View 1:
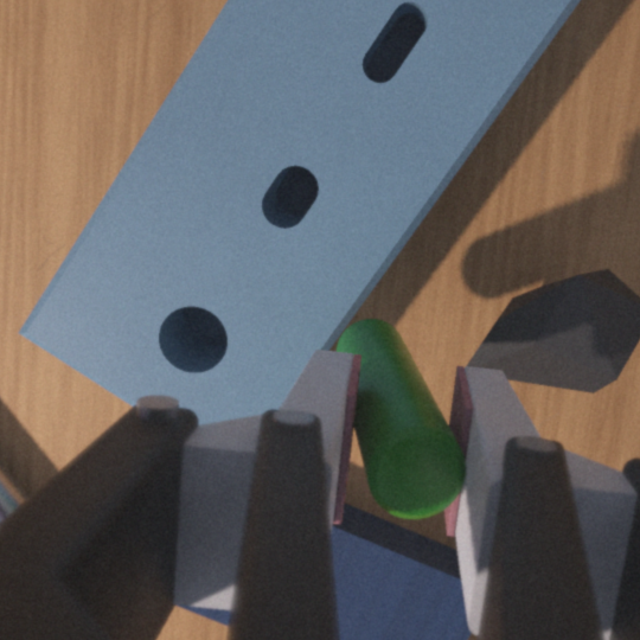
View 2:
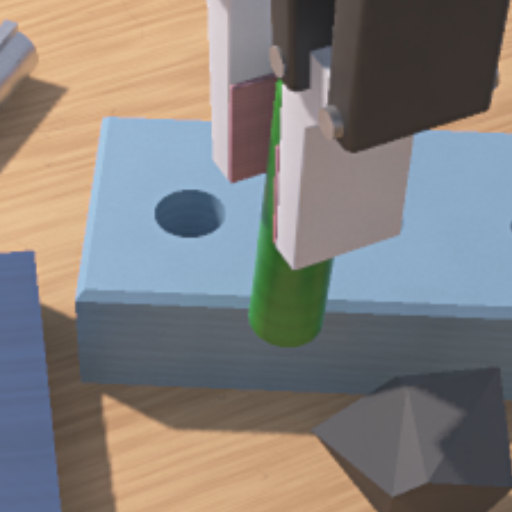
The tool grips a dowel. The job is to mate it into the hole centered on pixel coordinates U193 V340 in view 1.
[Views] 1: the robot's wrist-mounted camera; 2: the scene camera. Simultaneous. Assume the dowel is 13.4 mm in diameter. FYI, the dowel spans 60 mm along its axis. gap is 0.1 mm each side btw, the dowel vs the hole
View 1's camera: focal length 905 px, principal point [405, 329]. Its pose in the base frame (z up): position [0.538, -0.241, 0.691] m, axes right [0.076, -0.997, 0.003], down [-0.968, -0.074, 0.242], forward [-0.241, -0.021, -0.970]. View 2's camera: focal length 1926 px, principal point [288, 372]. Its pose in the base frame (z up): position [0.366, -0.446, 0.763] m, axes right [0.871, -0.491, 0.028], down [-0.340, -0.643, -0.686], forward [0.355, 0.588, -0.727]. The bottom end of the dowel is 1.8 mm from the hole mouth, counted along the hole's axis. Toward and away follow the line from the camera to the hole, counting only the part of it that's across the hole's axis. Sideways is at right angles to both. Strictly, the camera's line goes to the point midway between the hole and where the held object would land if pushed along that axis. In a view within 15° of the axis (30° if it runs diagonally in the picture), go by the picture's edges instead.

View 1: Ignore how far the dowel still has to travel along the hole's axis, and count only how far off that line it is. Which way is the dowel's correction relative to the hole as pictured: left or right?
Left
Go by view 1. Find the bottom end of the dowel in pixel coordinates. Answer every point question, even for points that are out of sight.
[370, 350]
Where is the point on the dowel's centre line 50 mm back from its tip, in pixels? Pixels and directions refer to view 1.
[407, 447]
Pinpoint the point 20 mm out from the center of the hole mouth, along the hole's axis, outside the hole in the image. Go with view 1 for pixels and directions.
[167, 368]
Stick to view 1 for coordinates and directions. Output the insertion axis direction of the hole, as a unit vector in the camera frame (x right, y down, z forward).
[0.00, -0.24, 0.97]
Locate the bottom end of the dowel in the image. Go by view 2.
[285, 321]
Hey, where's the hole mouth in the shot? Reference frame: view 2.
[190, 213]
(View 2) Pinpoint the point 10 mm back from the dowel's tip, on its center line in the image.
[290, 285]
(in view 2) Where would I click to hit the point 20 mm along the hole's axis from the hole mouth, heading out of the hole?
[189, 130]
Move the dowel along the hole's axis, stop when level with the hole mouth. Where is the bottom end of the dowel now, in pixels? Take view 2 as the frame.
[285, 328]
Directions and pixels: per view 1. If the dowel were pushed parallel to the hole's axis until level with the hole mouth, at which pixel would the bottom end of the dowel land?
[370, 348]
